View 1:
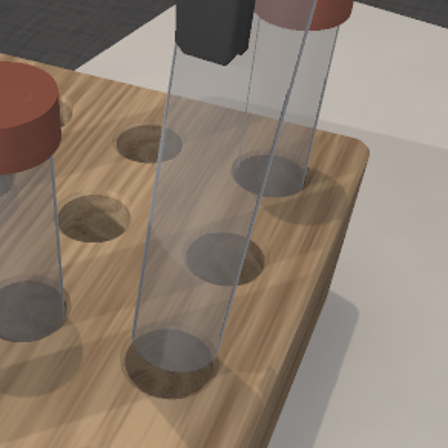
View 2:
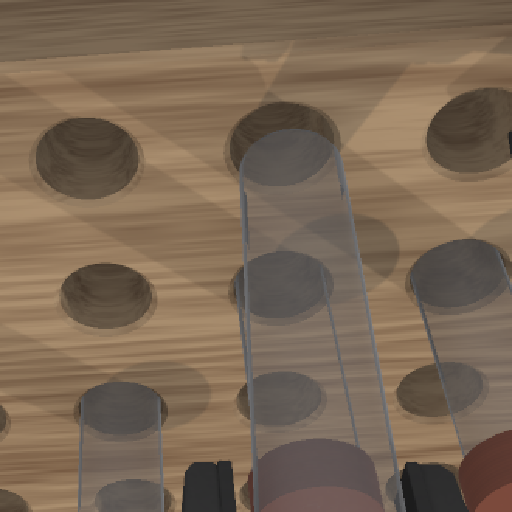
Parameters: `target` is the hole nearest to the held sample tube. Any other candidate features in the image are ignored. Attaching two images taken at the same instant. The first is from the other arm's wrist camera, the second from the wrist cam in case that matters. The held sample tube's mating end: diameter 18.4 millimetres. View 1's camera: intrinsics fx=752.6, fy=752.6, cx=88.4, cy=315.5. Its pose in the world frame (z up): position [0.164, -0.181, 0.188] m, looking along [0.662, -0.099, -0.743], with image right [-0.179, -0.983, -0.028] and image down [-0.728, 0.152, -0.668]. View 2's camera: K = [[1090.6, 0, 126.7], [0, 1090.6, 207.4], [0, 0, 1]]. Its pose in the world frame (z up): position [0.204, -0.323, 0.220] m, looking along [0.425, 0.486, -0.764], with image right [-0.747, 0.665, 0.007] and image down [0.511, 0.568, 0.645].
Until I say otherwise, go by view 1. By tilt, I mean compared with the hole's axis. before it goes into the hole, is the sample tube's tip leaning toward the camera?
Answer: yes
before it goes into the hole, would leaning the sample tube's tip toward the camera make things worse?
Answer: yes
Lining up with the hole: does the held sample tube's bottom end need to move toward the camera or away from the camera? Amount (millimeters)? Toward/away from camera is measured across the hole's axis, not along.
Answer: Away, 1 mm
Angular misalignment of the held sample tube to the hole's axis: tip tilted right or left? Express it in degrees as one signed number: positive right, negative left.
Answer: -5
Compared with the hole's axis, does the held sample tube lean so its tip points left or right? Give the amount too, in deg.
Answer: Left, 5°
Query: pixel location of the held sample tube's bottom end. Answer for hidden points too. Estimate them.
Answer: (175, 340)
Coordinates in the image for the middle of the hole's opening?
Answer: (169, 358)
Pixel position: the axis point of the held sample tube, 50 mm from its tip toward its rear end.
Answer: (218, 135)
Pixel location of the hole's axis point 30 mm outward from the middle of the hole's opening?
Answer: (177, 259)
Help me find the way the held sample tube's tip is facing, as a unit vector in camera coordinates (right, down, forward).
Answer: [-0.06, 0.68, 0.73]
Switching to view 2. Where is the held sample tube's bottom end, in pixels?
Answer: (290, 169)
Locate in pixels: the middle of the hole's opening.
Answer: (282, 149)
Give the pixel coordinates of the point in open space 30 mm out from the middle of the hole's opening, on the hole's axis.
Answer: (303, 260)
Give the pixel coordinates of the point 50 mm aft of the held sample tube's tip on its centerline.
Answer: (313, 370)
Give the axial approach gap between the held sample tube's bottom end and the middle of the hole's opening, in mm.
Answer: 7 mm
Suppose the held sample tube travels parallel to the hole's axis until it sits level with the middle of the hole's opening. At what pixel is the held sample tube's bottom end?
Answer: (286, 144)
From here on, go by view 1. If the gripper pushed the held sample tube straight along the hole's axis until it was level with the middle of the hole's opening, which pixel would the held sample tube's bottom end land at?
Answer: (173, 363)
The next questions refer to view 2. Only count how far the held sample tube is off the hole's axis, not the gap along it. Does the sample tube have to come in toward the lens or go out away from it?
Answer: out
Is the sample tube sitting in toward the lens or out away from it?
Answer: in
